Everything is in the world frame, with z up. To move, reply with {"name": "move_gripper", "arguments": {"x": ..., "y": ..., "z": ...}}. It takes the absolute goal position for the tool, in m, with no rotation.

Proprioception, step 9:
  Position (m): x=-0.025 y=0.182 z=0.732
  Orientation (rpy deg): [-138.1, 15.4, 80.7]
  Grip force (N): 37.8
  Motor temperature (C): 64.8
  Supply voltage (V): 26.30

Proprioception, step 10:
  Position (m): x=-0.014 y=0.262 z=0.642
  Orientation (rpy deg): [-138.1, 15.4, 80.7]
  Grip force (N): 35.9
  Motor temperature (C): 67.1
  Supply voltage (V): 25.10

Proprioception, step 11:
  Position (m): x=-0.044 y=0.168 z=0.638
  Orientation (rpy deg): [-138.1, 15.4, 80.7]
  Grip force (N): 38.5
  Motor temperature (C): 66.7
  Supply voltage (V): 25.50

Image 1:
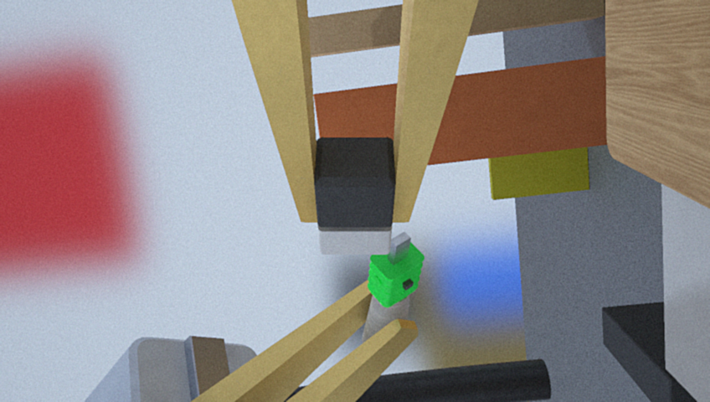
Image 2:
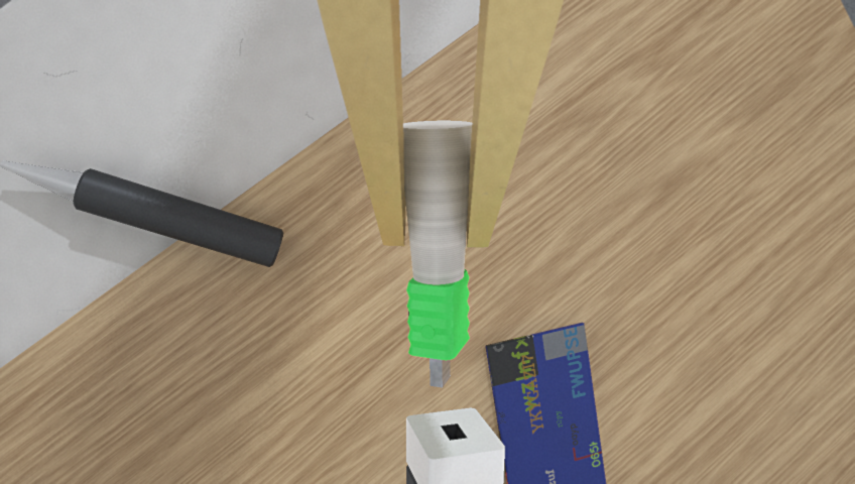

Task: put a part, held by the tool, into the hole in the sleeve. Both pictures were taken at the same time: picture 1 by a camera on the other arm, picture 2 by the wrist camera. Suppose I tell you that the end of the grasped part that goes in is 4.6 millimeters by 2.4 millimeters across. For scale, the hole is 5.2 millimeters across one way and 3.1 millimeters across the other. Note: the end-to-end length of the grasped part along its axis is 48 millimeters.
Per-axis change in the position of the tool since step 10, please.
x=-0.030 y=-0.094 z=-0.004
